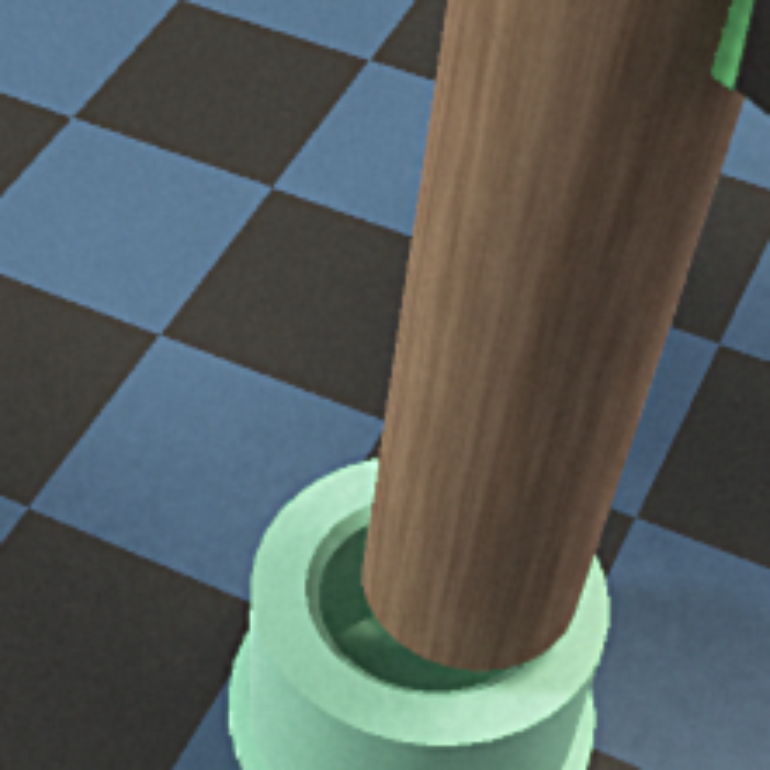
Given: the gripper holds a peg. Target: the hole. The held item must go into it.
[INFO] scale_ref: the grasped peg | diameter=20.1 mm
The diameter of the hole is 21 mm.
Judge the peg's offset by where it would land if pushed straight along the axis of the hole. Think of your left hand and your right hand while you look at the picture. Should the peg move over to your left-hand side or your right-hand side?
It should move over to the left-hand side.
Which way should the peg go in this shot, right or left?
It should go left.
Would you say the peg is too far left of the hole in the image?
No
